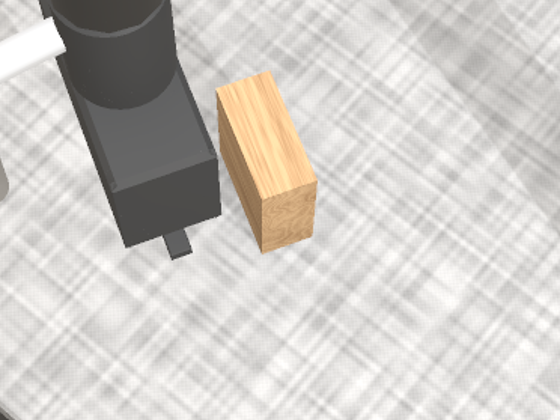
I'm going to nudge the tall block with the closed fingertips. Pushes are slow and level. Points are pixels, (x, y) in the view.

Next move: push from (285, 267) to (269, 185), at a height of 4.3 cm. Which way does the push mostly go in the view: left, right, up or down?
up

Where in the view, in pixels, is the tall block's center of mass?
(265, 165)

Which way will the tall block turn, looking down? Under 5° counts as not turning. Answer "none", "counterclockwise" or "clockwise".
none
